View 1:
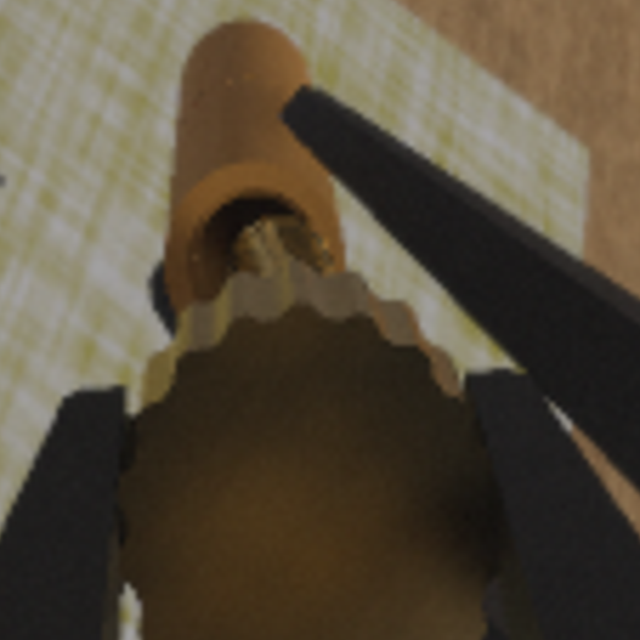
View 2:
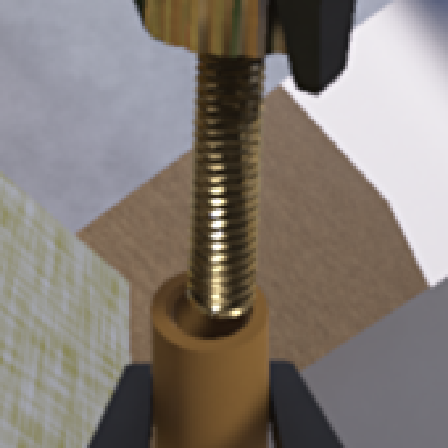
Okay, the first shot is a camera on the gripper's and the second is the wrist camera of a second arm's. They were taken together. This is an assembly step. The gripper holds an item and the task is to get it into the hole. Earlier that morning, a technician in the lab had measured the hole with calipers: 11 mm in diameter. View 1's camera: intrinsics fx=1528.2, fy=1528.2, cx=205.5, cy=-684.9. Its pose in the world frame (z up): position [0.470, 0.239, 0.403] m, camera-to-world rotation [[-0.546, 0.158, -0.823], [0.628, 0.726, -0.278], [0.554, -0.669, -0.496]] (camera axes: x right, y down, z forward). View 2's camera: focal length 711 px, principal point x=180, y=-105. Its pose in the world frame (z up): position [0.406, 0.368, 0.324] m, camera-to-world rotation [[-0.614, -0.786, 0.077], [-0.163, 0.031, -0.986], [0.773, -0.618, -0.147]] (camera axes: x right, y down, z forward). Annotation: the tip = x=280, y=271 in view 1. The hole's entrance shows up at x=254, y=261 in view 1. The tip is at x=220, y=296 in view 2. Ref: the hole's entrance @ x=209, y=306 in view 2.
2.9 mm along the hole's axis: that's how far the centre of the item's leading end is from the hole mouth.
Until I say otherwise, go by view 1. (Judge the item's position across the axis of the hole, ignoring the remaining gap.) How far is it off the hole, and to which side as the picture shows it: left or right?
2.3 mm to the right
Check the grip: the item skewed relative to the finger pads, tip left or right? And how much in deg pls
0°
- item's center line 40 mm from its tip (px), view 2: x=232, y=23
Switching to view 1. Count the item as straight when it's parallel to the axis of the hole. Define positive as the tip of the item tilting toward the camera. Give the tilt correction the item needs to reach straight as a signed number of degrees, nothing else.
4
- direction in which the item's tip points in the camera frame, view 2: [-0.03, 0.99, 0.10]
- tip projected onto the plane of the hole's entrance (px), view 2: x=221, y=314
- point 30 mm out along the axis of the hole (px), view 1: x=263, y=421
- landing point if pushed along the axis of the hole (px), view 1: x=279, y=259
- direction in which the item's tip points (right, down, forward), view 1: [0.01, 0.27, 0.96]
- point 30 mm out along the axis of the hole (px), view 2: x=206, y=112
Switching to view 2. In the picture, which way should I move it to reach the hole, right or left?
left
